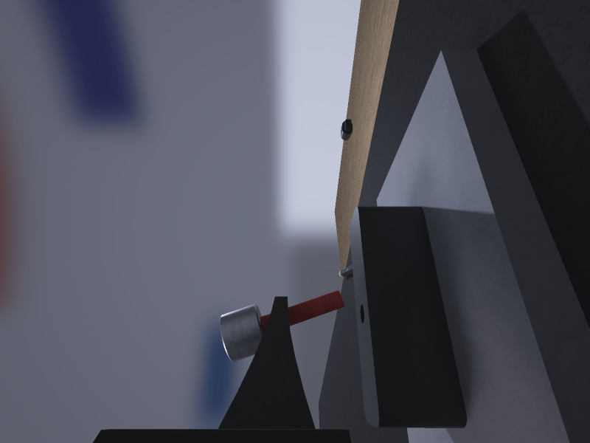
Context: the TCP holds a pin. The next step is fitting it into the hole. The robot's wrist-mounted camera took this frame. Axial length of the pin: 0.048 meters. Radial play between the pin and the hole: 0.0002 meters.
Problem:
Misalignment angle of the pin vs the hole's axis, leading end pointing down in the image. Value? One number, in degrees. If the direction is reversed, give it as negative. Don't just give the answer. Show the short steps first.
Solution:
Leading end at (340, 298)
30 mm back along its center line: (270, 323)
If it were straight, that would be at (267, 298)
The difference has a component of 24.6 px down in the image
At about 2.57 px/mm, that's 24.6 / 2.57 = 9.6 mm
Its back end leans asin(9.6 / 30) = 19° that way, so its leading end points up in the image
Final answer: -19
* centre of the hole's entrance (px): (362, 313)
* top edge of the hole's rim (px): (361, 304)
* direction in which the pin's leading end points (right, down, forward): [0.95, -0.30, 0.11]
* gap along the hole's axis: 8.6 mm
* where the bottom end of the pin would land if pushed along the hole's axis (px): (361, 298)
